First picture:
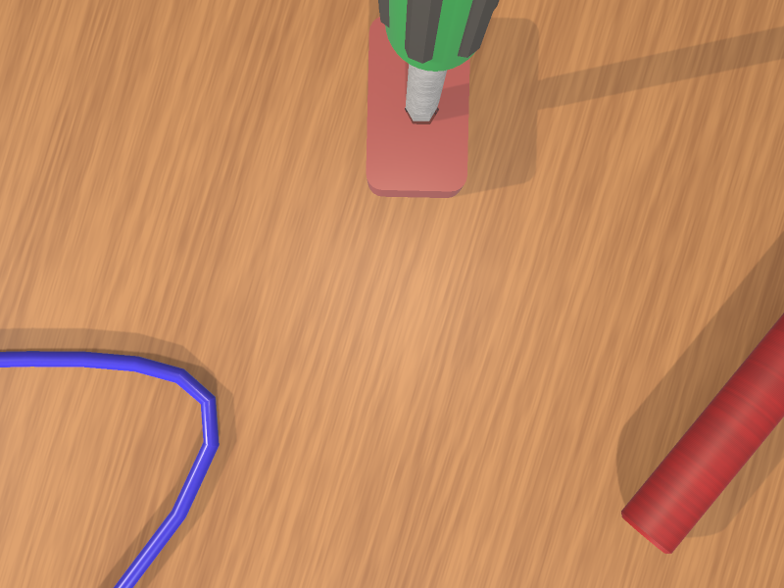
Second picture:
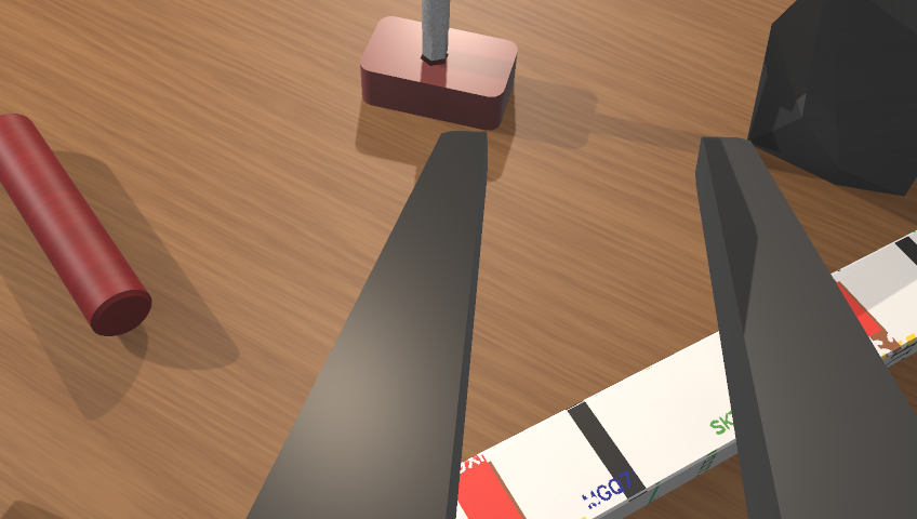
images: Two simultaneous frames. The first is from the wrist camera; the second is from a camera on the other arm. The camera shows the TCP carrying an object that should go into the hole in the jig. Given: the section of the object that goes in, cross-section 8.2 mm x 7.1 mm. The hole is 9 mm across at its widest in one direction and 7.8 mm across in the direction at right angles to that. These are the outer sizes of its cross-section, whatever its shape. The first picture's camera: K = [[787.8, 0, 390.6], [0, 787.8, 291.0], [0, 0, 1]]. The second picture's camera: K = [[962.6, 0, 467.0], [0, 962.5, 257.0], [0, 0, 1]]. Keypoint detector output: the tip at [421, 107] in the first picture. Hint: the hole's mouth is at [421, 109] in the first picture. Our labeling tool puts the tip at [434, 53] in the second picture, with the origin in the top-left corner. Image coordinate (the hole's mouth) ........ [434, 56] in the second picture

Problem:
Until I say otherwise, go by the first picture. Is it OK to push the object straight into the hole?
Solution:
Yes. It's lined up and straight, so slide it straight in.
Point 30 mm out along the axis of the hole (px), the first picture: [427, 77]
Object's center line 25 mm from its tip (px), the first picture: [425, 82]
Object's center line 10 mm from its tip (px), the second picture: [435, 27]
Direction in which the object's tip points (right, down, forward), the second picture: [-0.04, 0.59, 0.81]
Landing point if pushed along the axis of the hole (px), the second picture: [434, 56]
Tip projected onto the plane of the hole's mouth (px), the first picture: [421, 108]
